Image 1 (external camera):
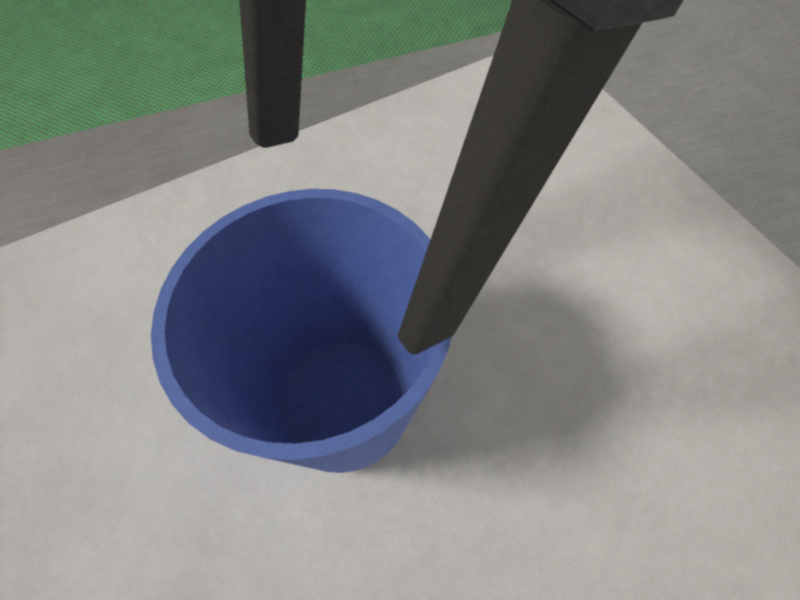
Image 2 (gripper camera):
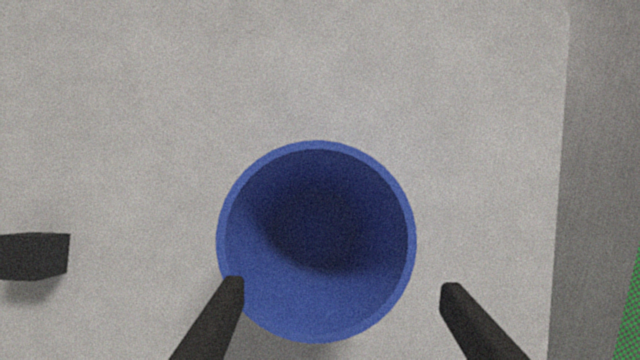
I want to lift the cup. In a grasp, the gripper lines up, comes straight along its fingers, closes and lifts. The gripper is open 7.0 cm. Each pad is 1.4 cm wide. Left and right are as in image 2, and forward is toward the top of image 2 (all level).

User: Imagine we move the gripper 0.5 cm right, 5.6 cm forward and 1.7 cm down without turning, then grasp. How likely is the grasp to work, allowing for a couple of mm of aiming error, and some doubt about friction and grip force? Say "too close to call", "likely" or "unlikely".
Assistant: unlikely

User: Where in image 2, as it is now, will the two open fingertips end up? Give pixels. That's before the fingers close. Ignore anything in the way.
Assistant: (267, 144) and (433, 150)

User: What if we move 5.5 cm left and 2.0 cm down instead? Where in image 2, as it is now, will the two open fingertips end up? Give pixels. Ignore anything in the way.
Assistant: (121, 280) and (290, 285)

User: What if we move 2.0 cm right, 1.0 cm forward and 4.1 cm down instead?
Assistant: (303, 250) and (450, 254)
